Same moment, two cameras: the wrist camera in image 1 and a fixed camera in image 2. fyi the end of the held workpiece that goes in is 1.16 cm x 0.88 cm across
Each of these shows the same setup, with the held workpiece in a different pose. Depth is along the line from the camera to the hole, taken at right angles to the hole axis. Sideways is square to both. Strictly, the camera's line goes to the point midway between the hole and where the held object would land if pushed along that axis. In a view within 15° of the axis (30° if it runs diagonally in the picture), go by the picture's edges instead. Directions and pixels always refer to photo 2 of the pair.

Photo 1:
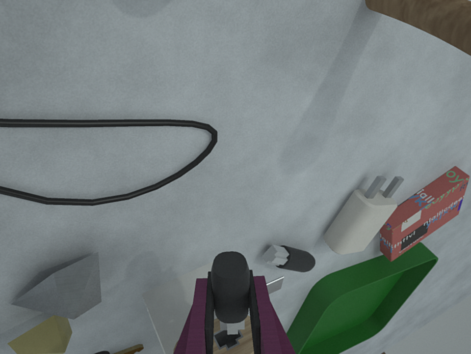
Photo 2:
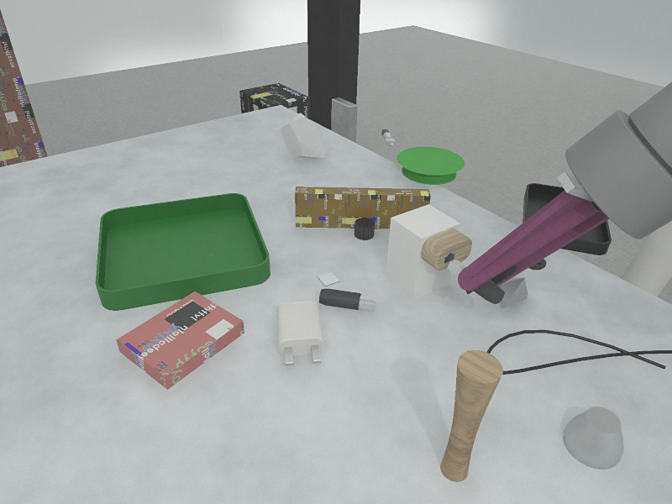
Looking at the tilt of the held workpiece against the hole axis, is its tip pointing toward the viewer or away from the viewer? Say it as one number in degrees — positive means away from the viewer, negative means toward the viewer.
0
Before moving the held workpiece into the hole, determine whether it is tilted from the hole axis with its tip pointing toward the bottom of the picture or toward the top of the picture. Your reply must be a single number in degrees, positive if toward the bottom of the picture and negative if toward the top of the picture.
0
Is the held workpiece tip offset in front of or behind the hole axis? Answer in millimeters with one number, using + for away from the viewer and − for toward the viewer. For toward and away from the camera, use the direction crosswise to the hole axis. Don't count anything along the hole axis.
-1.7
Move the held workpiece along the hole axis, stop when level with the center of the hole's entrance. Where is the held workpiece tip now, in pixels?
[446, 260]

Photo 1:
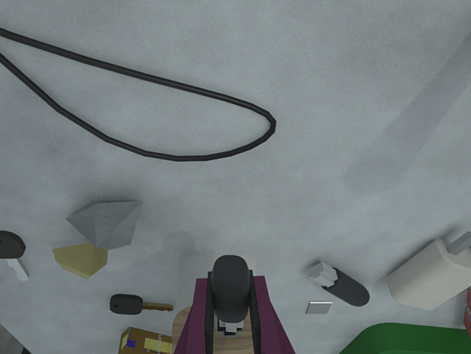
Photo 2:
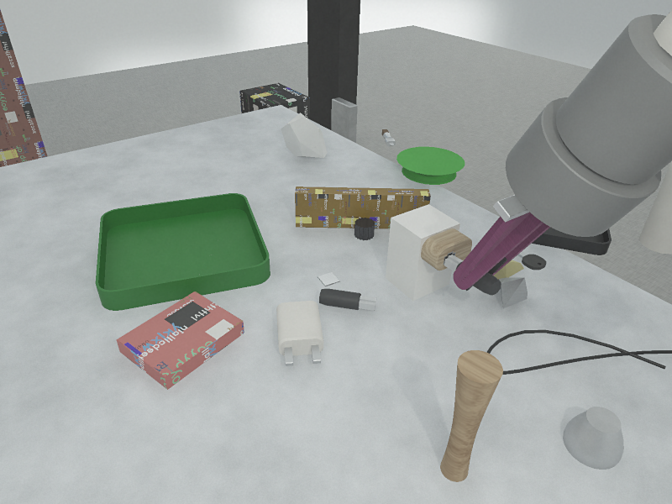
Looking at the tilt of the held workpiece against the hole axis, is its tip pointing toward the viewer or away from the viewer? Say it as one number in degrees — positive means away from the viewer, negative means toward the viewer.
3
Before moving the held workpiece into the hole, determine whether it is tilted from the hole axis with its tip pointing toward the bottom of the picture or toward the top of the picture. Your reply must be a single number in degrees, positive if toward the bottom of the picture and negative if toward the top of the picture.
3
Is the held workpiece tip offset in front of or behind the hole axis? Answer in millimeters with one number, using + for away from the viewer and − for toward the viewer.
-0.4
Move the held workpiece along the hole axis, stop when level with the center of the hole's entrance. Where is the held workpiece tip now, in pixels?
[448, 259]
